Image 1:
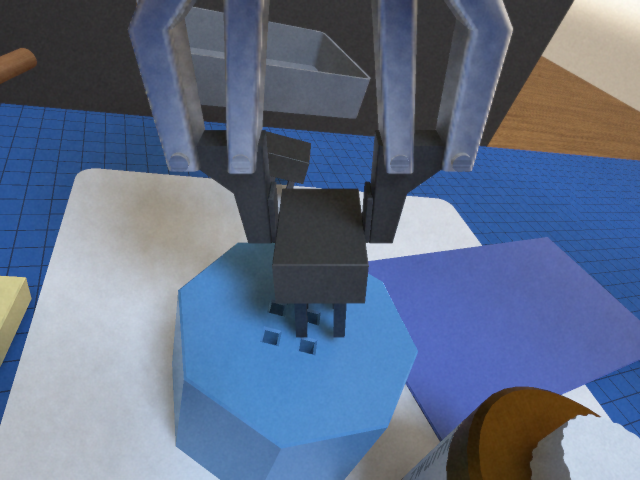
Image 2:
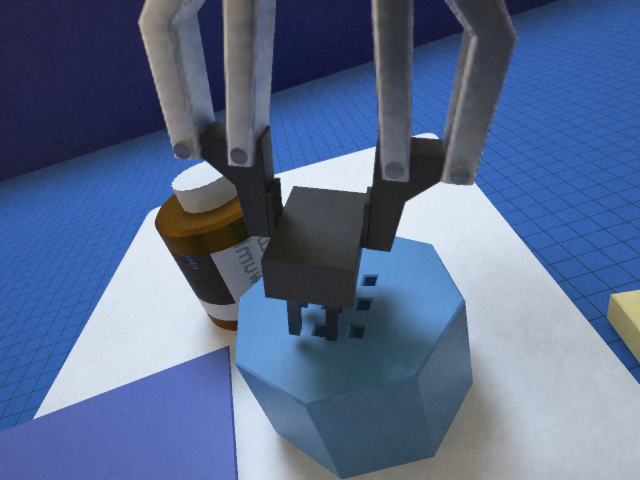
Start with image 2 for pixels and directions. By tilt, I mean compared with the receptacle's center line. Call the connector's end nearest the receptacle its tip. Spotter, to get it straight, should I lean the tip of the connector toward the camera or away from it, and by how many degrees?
Toward the camera, 7°

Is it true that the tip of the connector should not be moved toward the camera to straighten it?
No

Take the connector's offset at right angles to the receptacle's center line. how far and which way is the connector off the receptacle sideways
8.9 mm left

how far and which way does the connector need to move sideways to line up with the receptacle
8.9 mm right

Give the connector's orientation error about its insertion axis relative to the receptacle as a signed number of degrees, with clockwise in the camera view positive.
-5°

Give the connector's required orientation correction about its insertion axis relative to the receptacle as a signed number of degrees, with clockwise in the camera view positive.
5°

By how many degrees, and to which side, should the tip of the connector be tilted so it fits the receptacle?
14° to the right

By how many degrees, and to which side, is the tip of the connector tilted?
14° to the left

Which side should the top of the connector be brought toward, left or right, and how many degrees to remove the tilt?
Left, 14°
